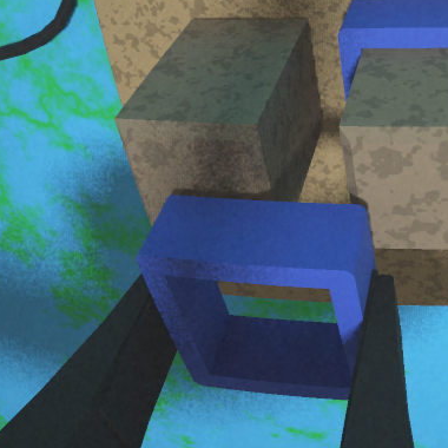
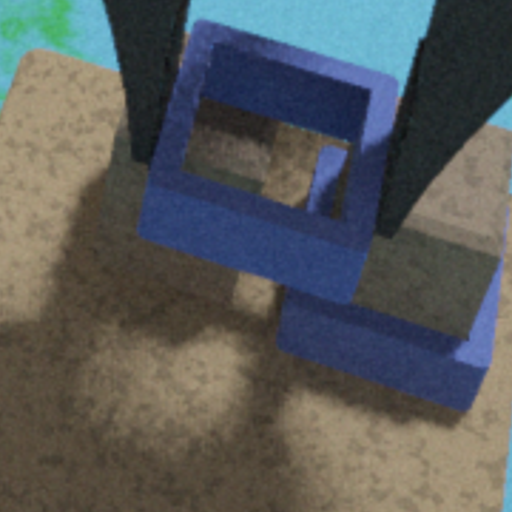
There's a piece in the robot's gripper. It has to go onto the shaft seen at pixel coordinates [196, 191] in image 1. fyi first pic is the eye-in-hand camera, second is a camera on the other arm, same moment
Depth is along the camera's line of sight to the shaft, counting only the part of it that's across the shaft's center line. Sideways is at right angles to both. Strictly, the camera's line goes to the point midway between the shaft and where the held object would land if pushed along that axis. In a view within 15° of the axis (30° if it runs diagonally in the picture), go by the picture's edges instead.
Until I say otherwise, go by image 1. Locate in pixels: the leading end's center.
(281, 273)

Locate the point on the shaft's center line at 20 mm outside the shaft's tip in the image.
(148, 291)

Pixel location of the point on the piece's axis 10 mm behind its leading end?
(266, 322)

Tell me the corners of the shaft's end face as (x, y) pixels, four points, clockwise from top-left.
(122, 134), (244, 140), (270, 243), (157, 234)

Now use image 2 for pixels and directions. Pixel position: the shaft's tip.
(207, 91)

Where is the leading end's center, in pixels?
(262, 182)

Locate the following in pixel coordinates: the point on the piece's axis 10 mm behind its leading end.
(274, 140)

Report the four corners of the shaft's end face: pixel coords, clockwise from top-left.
(160, 25), (282, 62), (257, 163), (129, 122)

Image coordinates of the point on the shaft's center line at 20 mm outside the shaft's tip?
(227, 5)

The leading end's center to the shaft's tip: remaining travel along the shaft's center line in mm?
2 mm

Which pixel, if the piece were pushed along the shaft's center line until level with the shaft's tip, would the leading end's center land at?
(260, 190)

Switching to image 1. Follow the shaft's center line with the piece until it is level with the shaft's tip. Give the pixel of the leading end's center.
(283, 264)

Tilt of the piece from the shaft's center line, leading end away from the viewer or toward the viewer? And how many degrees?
0°

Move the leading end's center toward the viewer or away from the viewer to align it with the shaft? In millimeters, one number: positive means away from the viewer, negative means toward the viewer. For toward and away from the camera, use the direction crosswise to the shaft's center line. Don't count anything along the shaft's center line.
-7

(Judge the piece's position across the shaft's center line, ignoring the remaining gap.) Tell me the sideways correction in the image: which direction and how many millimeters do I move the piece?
Left, 16 mm

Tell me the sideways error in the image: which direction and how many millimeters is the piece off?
Right, 16 mm
